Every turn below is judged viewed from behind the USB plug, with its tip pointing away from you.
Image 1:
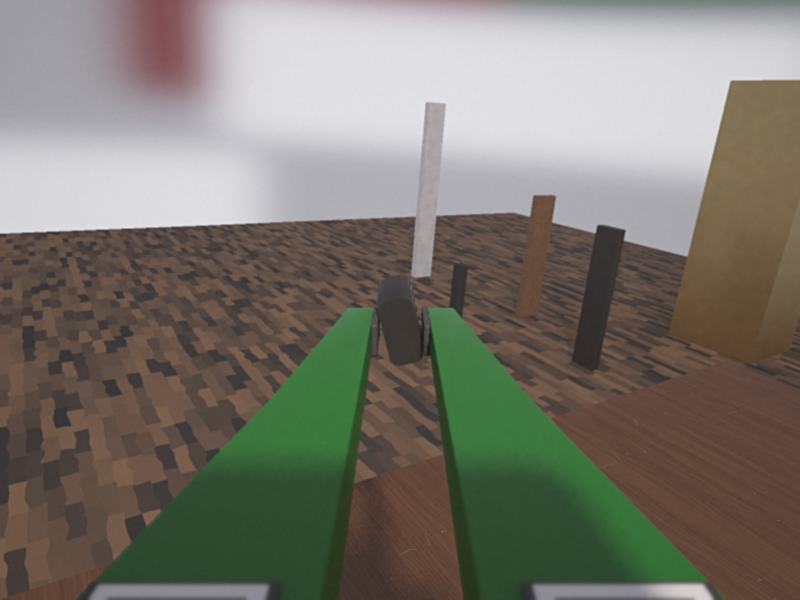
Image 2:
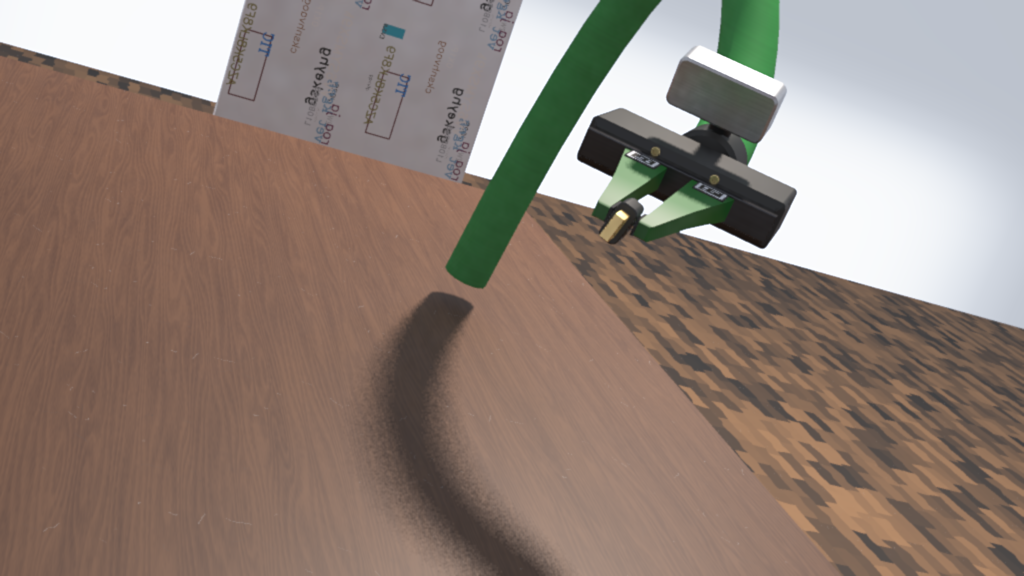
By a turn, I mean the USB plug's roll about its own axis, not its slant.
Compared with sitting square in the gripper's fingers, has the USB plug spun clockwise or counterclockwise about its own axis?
Counterclockwise
